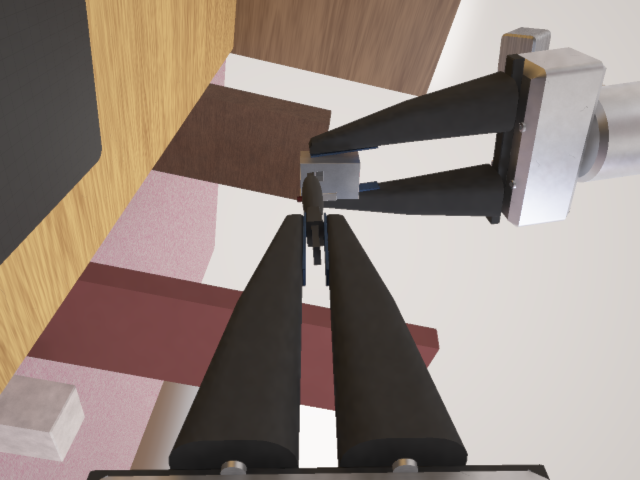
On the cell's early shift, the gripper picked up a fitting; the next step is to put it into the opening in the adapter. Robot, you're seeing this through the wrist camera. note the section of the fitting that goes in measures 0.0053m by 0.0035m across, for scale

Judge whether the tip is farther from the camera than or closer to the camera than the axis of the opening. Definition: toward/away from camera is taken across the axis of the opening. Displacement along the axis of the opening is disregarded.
Closer
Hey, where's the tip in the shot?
(310, 176)
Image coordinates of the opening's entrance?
(319, 176)
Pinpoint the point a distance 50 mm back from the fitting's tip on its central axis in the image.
(315, 234)
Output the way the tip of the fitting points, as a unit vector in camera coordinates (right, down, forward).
[-0.05, -0.58, 0.81]
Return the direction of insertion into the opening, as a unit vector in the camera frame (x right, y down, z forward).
[-0.02, -0.58, 0.81]
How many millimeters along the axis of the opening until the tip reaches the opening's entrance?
18.2 mm
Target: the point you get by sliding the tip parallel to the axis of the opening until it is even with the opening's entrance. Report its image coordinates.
(310, 160)
